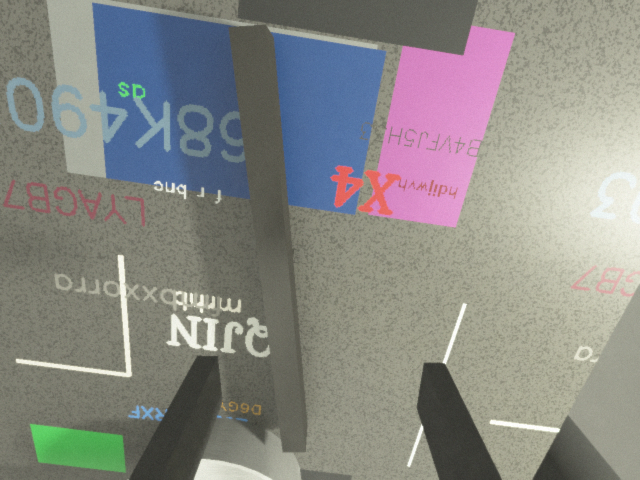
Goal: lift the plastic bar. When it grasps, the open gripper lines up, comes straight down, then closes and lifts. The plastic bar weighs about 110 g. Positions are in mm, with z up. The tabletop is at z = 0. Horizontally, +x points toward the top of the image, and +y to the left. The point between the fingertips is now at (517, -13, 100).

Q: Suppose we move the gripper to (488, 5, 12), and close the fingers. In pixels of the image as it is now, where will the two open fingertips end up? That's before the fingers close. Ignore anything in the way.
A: (239, 313) and (353, 316)

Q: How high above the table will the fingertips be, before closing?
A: 12 mm

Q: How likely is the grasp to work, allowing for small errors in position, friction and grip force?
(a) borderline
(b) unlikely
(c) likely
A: c

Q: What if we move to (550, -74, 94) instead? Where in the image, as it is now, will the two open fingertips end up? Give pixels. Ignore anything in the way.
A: (380, 296) and (589, 302)

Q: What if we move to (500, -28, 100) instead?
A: (262, 408) and (450, 414)

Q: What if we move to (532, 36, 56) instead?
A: (150, 287) and (301, 291)

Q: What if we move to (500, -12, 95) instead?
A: (227, 398) and (409, 403)
